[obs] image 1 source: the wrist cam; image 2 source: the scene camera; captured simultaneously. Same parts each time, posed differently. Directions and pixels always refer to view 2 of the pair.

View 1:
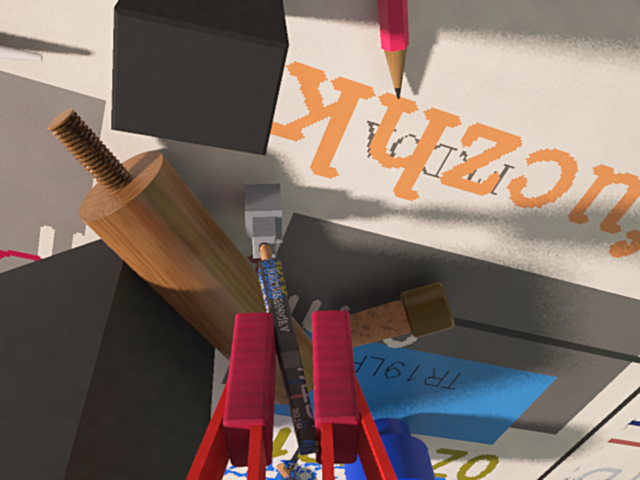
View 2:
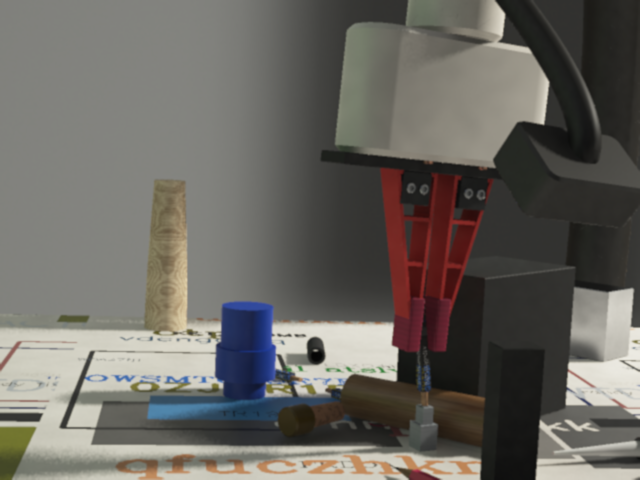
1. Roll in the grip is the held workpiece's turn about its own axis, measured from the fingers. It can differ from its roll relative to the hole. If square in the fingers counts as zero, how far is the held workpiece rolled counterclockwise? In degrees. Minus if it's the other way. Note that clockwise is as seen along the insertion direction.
-3

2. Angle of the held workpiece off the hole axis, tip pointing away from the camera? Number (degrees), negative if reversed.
4

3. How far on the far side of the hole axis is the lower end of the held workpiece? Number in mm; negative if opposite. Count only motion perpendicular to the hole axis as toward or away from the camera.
0.0
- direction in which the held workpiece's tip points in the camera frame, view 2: [0.06, 0.98, 0.16]
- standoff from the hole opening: 0.3 mm

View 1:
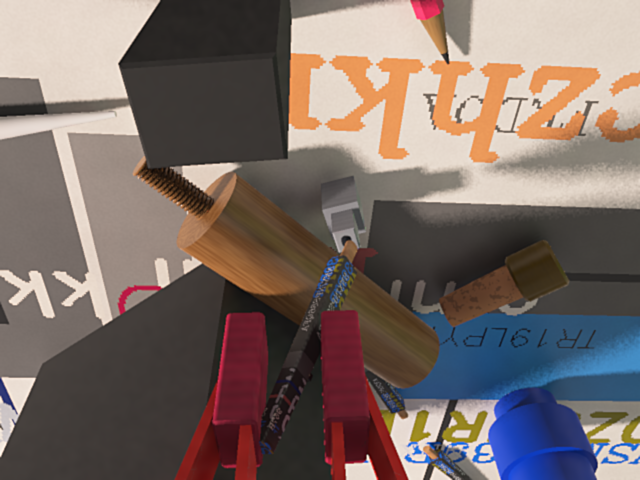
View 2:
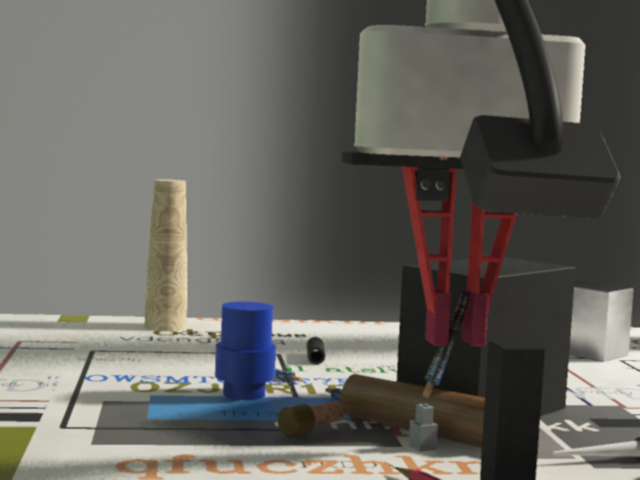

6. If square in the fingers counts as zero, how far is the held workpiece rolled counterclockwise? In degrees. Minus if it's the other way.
33

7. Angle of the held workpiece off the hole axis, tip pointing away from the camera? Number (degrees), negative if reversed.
-10

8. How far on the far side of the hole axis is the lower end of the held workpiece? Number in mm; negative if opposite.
-3.0
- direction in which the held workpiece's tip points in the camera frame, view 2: [-0.38, 0.93, -0.03]
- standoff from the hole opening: 5.5 mm

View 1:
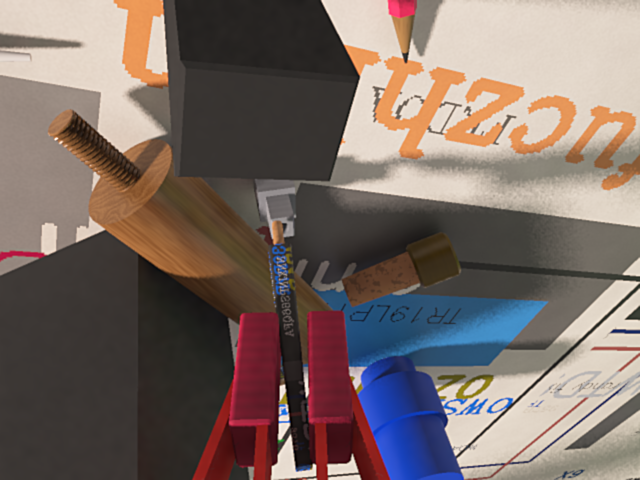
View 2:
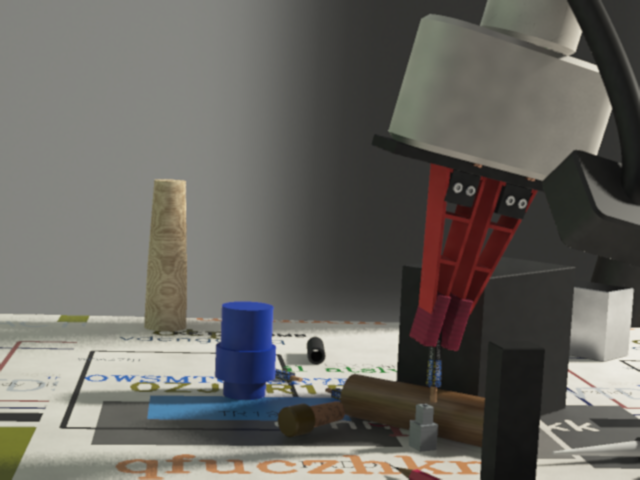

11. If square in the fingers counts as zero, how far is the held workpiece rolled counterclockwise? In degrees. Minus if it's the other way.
-2

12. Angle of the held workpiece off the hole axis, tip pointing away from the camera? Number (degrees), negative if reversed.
-10

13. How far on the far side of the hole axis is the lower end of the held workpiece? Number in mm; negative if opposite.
-2.9
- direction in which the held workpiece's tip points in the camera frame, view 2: [-0.05, 1.00, -0.07]
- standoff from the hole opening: 2.9 mm

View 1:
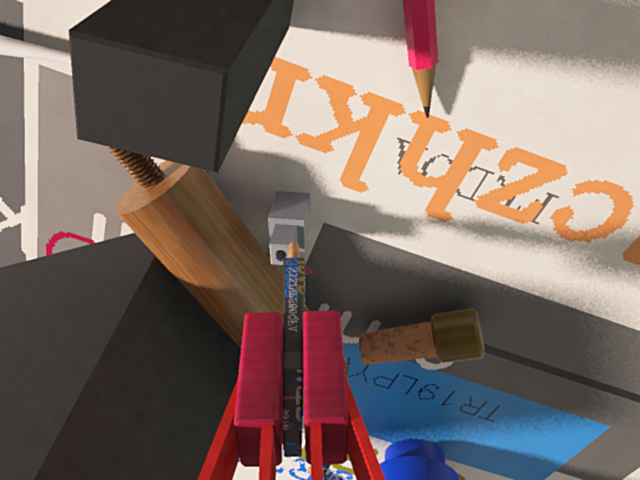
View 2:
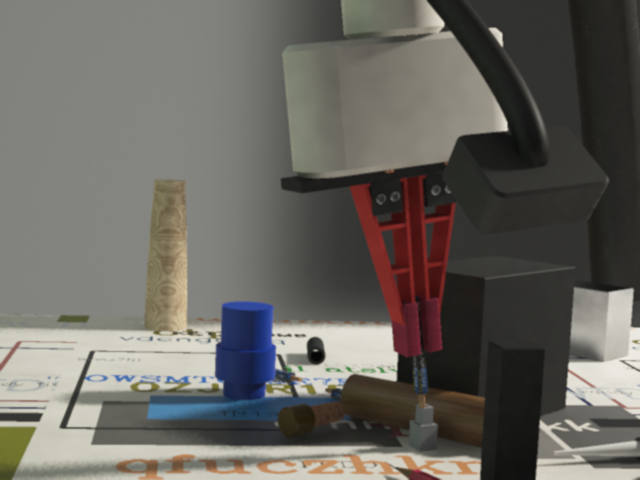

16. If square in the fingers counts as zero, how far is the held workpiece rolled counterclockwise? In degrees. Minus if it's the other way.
0

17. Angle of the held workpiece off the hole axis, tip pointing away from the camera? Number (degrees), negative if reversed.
5

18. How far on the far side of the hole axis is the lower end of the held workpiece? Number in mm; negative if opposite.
-5.2
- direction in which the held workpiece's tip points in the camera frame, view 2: [0.09, 0.98, 0.17]
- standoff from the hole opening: 0.3 mm

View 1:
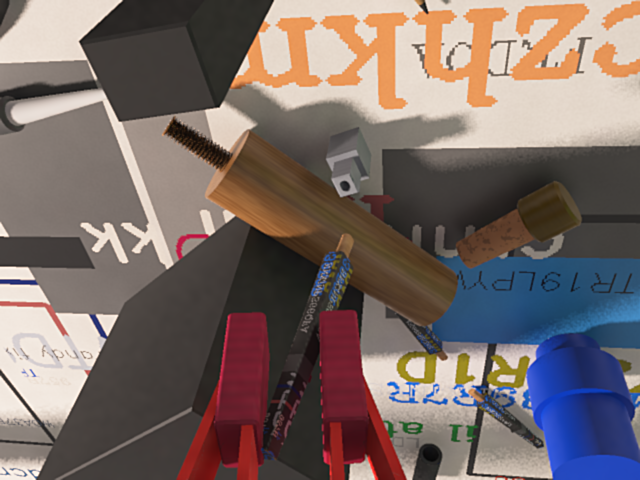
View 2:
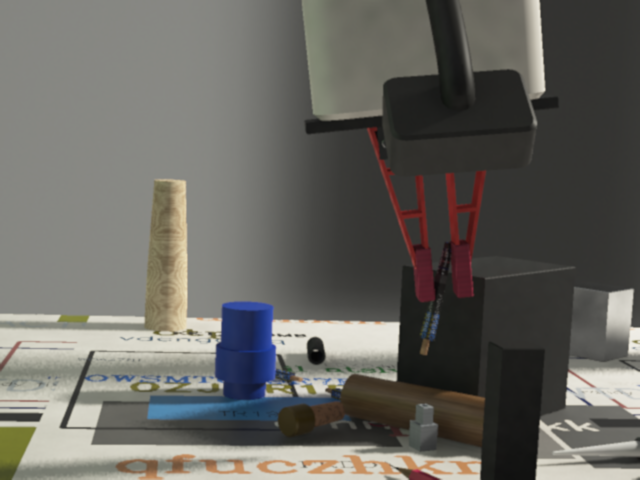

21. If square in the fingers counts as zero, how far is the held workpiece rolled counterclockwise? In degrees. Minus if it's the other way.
29

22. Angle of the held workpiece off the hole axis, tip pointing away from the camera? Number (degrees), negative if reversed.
-6

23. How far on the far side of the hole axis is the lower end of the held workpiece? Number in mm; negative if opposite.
-4.7
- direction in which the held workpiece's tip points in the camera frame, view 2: [-0.23, 0.97, 0.02]
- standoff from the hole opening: 28.7 mm
